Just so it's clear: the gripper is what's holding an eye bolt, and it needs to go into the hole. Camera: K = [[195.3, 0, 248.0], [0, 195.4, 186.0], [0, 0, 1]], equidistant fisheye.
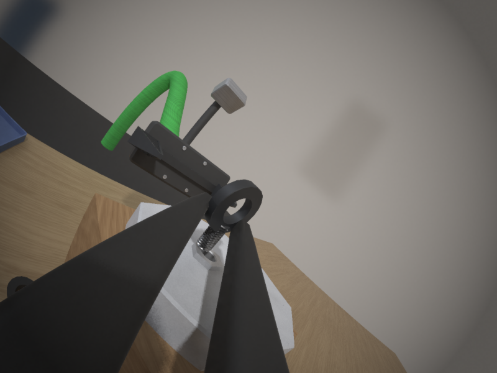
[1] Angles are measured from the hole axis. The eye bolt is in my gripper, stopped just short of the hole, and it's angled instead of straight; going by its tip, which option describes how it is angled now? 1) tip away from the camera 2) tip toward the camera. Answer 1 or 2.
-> 1
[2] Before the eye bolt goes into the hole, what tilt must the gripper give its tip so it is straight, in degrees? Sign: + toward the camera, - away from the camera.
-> +10°
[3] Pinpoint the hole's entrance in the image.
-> [209, 254]
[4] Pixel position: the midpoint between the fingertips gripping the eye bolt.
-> [222, 215]
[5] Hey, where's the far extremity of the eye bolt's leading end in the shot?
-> [206, 242]
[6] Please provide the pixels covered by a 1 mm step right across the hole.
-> 1.7
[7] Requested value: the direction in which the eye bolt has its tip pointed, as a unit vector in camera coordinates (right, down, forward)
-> [-0.63, 0.76, 0.17]
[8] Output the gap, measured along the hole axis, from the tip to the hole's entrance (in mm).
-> 2.0 mm
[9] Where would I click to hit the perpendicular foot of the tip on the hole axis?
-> [211, 252]
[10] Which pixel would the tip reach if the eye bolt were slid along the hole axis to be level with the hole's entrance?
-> [201, 248]
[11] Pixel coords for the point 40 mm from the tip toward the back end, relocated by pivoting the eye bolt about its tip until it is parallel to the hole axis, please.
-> [249, 193]
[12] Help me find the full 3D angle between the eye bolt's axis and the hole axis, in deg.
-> 10°
